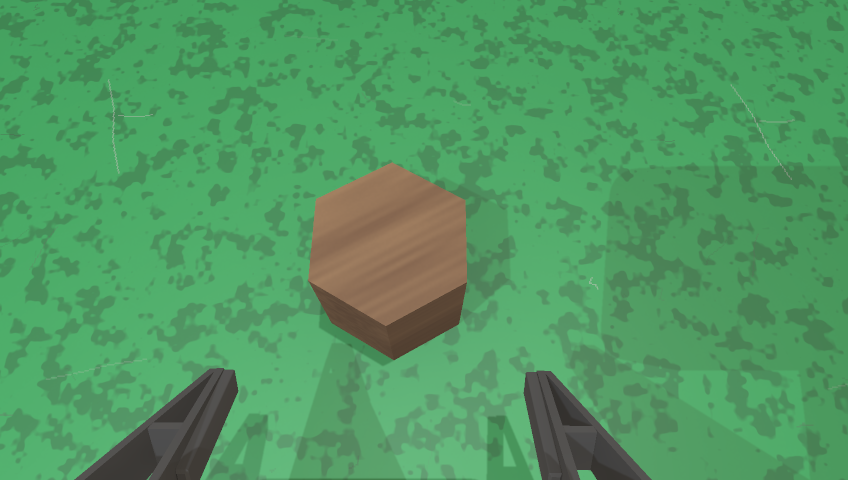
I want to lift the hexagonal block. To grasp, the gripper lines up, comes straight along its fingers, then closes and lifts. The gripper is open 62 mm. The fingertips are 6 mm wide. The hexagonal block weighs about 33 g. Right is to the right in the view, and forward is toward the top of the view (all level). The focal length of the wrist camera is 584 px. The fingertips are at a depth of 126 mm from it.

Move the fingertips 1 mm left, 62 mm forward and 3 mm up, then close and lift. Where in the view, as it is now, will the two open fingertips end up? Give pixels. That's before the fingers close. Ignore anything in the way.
[259, 130] and [504, 131]

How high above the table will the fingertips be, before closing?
54 mm

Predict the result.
The fingers miss it, and close on air.

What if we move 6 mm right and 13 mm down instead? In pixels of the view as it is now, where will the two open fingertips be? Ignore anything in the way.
[278, 389] and [541, 391]

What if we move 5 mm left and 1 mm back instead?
[213, 383] and [501, 385]

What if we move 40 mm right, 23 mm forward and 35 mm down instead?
[423, 321] and [639, 322]

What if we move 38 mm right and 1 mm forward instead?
[414, 372] and [701, 375]

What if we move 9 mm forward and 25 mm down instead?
[270, 363] and [507, 365]
